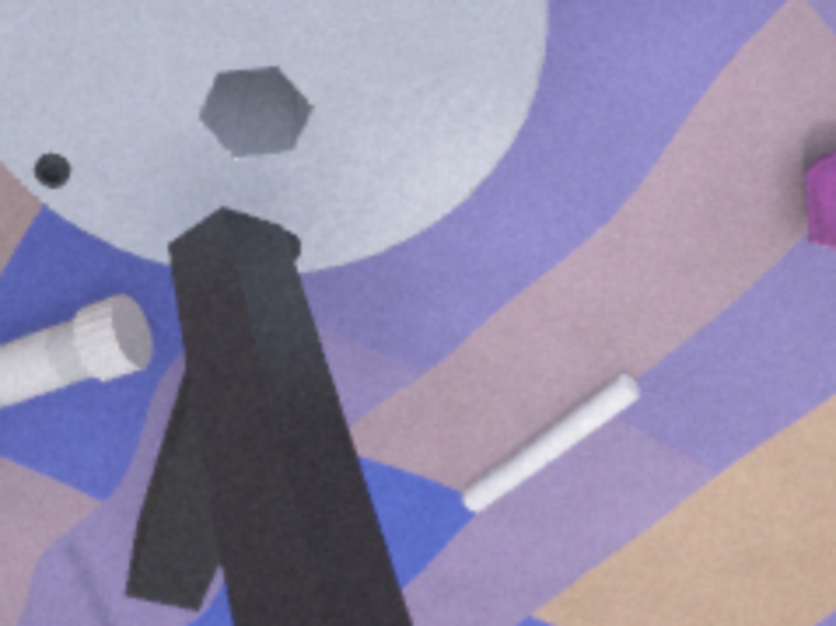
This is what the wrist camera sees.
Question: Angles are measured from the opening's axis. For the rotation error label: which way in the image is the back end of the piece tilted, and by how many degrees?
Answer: Right, 13°

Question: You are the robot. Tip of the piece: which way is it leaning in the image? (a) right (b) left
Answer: b

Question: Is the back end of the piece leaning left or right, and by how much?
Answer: Right, 13°

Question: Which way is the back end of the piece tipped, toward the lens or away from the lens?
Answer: Toward the lens

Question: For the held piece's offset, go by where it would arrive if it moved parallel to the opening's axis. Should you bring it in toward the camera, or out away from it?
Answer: Out away from it
